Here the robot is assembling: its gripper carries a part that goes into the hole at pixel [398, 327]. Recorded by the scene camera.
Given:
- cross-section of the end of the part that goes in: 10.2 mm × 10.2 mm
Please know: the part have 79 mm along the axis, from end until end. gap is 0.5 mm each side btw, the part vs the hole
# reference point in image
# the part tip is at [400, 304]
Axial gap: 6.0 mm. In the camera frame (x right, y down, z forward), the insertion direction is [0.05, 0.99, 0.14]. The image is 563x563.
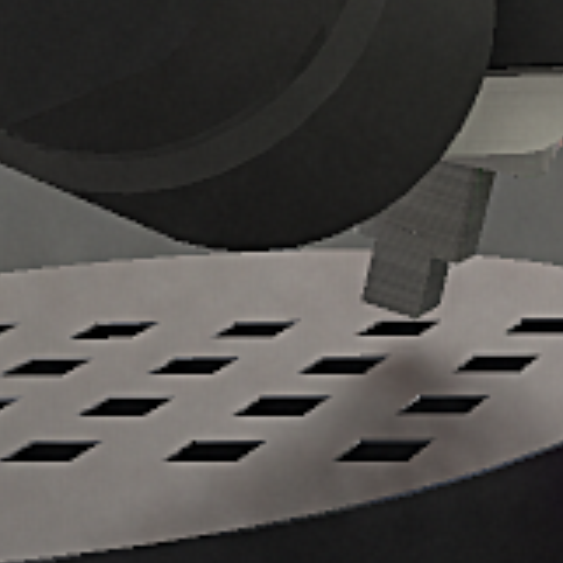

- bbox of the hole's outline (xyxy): [355, 319, 440, 335]
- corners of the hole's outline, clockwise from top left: [355, 335], [379, 320], [440, 319], [418, 335]
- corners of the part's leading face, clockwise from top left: [362, 302], [385, 289], [437, 306], [416, 319]
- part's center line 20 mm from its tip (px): [427, 192]
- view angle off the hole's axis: 77°
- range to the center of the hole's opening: 54.6 cm
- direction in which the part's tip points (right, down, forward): [-0.26, 0.95, 0.18]
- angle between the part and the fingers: 69°
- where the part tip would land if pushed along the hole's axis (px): [403, 339]
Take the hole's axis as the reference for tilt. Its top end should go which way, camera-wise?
Away from the camera.
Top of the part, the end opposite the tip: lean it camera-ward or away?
Away
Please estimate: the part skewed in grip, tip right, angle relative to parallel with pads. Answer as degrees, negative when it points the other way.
-18
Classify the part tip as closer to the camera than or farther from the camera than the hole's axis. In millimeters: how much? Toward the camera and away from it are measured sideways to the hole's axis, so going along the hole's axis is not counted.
Hard to tell from this view: probably between 14 mm closer and 2 mm closer. I'd look again from closer, or from another side.
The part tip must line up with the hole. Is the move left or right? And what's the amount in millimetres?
left, 1 mm
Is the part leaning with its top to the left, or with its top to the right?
Top to the right
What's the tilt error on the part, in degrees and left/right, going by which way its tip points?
17° left
